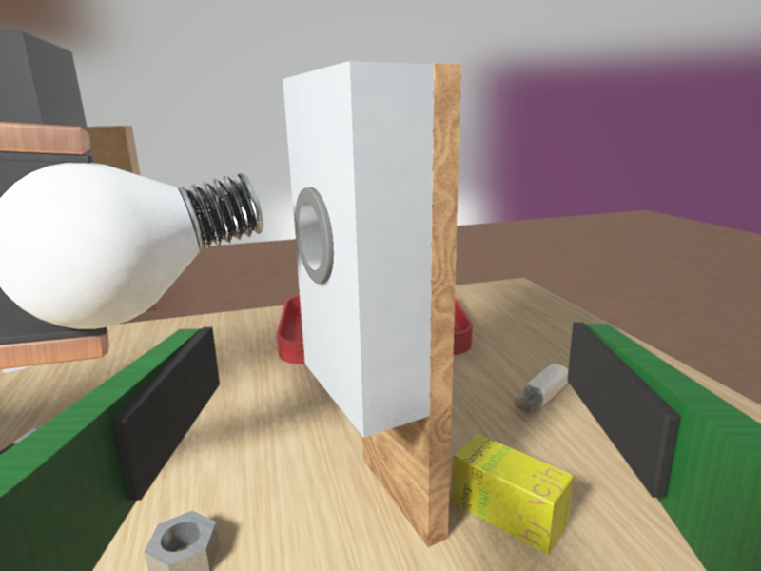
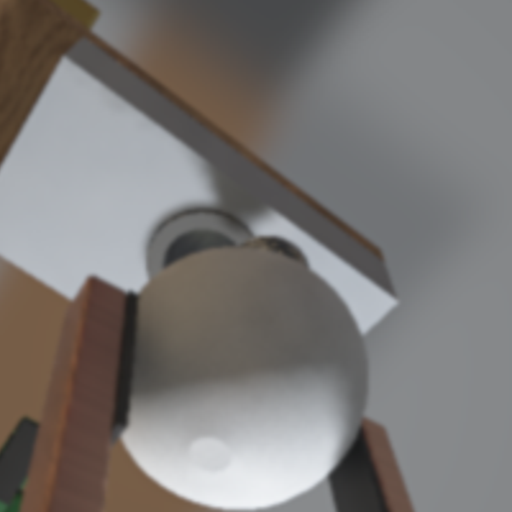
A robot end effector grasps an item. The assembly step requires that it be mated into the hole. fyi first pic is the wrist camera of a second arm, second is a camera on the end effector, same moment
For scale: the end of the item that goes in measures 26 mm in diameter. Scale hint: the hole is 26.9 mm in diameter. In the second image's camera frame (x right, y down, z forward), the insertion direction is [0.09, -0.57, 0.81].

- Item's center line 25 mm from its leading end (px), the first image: [189, 219]
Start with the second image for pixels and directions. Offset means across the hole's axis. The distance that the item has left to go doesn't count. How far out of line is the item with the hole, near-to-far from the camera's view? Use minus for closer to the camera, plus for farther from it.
-7.2 mm
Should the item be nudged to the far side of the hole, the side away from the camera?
Yes
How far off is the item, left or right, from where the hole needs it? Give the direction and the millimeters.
20.6 mm right
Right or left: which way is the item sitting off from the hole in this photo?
right
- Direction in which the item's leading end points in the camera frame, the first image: [0.86, -0.33, 0.39]
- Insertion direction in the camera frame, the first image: [0.89, -0.16, 0.43]
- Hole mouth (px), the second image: [203, 266]
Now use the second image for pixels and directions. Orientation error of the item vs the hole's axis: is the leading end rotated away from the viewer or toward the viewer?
Away
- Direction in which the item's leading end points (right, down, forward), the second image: [0.24, -0.50, 0.83]
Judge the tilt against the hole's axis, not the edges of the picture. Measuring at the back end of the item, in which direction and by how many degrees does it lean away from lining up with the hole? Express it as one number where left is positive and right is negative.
+9°
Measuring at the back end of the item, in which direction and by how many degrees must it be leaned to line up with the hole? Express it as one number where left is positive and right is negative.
-9°
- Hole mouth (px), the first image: [310, 236]
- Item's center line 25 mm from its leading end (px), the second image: [257, 310]
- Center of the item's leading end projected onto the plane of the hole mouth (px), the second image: [268, 248]
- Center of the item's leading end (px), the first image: [252, 202]
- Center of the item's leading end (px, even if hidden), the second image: [269, 274]
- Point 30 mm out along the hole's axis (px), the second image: [197, 313]
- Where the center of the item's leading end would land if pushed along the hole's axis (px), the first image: [293, 199]
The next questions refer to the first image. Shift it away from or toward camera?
Toward
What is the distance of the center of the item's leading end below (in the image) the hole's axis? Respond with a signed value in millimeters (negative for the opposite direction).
-15.7
